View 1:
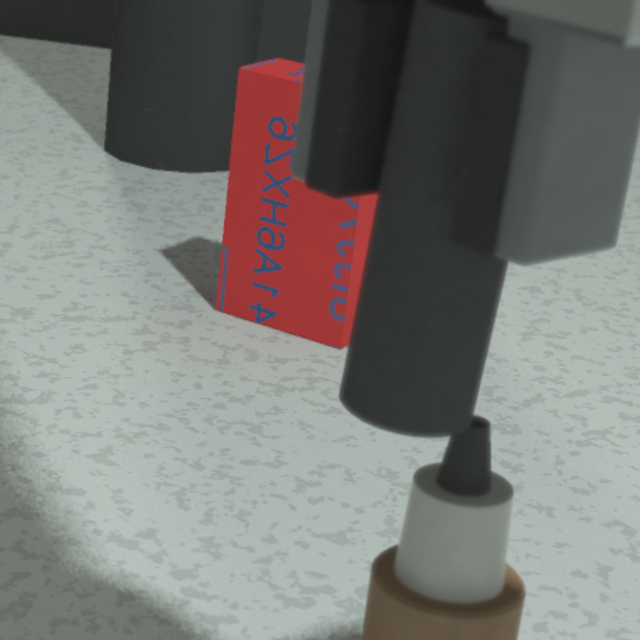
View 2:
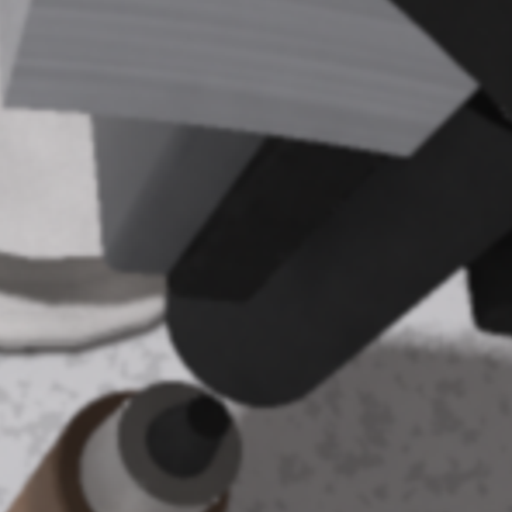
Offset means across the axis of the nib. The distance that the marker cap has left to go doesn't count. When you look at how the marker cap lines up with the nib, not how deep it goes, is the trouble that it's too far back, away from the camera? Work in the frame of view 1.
No
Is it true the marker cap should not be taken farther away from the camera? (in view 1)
No
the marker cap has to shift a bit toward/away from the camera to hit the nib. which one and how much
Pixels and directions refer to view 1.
away, 4.5 mm
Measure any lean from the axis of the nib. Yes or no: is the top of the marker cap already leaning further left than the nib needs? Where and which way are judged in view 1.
no
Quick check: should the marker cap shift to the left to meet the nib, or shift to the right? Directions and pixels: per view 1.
It should shift to the right.
